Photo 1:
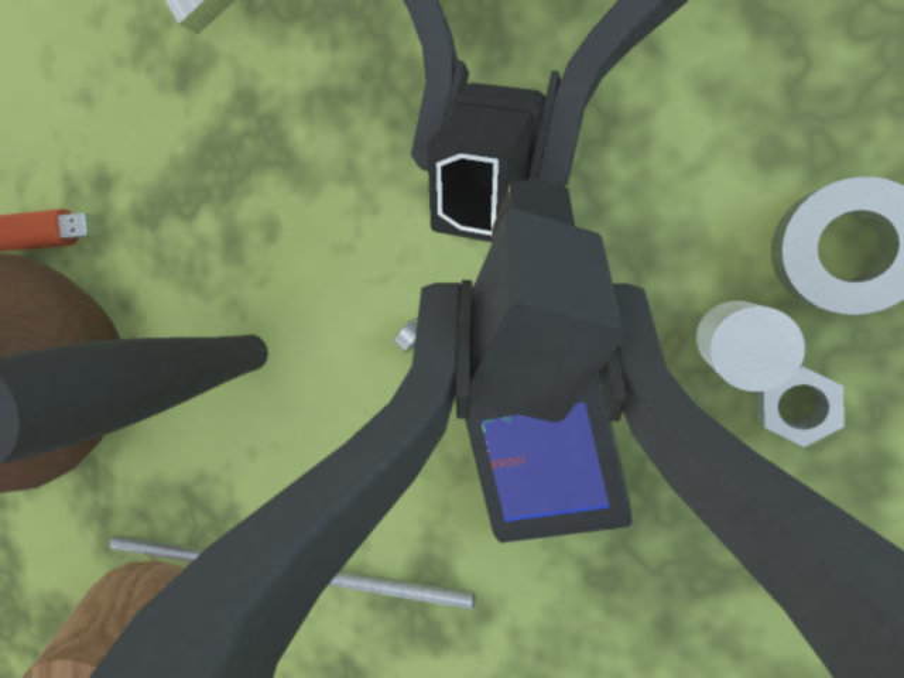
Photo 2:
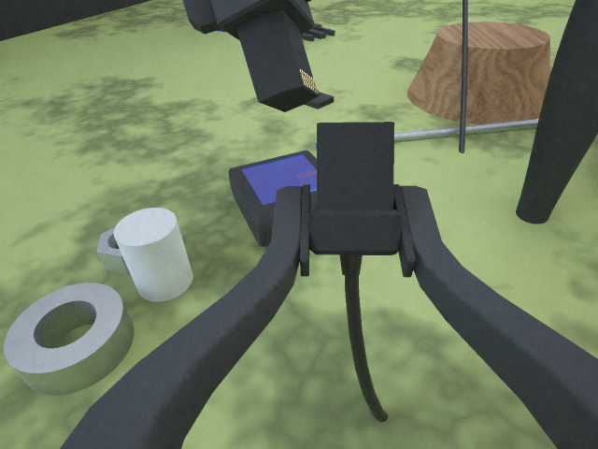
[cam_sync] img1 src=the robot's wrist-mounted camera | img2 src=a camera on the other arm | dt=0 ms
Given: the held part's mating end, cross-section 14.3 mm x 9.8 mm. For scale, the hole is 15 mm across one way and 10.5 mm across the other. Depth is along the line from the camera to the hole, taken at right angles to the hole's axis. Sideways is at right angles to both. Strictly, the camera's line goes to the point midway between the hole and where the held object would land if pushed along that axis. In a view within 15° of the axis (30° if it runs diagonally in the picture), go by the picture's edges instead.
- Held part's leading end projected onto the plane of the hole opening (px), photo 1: (534, 195)
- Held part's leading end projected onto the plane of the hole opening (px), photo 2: (291, 129)
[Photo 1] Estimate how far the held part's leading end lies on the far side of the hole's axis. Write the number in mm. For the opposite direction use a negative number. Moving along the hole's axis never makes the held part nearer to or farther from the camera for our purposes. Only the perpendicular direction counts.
-7.3
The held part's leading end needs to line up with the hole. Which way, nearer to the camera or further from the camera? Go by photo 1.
Further
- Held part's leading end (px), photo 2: (291, 100)
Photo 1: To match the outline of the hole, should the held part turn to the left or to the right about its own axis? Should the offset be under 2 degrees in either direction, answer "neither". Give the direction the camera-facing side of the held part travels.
Left
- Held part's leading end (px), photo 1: (526, 212)
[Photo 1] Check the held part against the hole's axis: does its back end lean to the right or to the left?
Right
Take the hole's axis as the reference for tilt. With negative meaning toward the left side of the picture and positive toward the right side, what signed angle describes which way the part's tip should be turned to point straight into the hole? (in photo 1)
+16°
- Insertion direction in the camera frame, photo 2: [0.00, 1.00, 0.06]
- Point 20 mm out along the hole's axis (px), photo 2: (352, 39)
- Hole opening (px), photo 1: (466, 194)
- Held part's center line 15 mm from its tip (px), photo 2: (272, 34)
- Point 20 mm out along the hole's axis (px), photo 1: (430, 250)
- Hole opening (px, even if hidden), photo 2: (351, 130)
